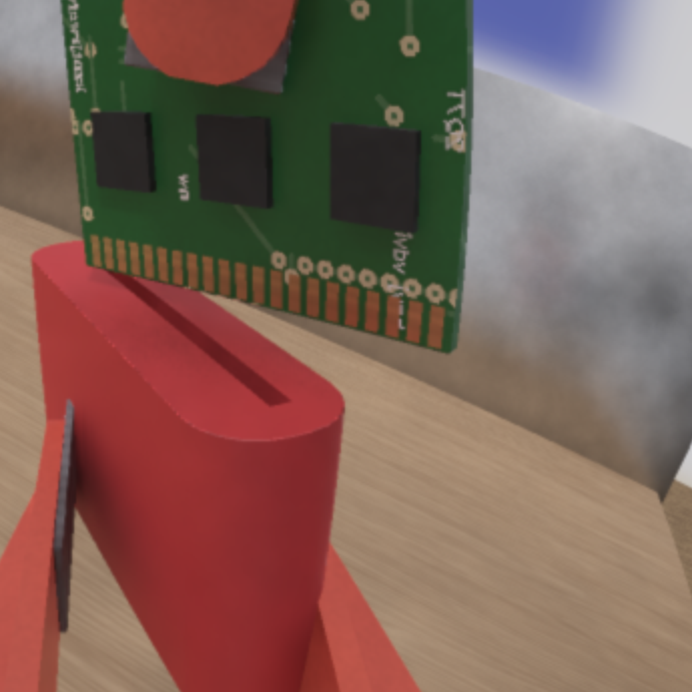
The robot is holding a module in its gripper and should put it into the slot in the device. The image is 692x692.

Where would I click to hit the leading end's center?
(244, 299)
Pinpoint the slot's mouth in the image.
(169, 314)
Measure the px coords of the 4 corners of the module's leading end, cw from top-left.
(87, 266), (97, 263), (453, 348), (447, 355)
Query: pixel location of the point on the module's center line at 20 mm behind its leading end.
(237, 93)
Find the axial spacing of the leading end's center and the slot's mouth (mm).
2.4 mm
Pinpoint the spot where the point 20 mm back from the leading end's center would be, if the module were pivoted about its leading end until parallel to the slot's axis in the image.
(244, 93)
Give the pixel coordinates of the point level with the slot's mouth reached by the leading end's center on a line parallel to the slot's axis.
(244, 322)
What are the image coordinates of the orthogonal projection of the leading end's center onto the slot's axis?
(169, 292)
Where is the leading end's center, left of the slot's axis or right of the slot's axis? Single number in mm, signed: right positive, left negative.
7.5
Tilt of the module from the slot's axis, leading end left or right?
Right
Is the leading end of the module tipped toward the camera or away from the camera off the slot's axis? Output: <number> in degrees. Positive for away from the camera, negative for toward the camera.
1
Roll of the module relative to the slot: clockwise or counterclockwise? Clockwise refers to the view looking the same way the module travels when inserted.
Counterclockwise
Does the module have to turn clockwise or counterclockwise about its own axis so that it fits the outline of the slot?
Clockwise
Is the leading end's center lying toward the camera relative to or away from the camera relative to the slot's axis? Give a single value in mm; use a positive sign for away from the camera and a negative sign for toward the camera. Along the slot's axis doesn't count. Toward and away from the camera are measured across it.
-2.3
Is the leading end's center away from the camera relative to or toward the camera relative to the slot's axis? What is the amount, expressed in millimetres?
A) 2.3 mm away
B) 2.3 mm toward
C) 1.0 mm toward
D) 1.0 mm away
B
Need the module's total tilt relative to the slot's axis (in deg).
2°
